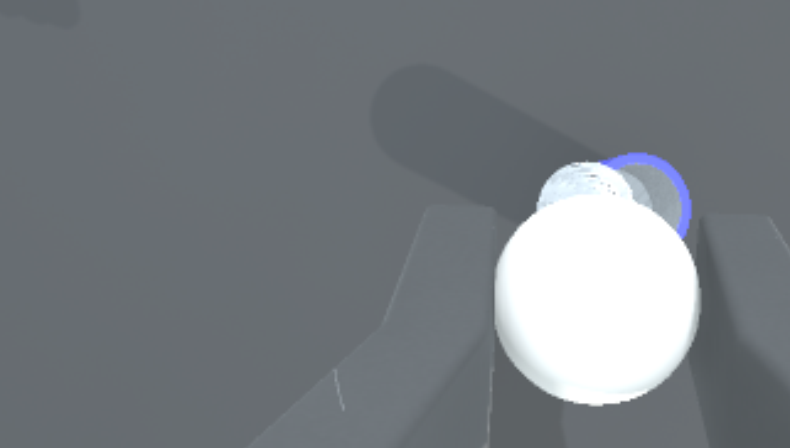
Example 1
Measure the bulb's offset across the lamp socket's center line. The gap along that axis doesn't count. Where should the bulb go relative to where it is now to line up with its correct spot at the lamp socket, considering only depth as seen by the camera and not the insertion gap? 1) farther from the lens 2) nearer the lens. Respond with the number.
1
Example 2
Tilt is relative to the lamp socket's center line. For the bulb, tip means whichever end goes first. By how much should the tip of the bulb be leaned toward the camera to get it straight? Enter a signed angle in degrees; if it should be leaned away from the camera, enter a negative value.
18.2°
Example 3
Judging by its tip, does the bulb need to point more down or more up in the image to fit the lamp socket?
down
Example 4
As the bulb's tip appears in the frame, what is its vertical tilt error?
Tip tilted up
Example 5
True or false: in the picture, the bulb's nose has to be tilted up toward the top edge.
False
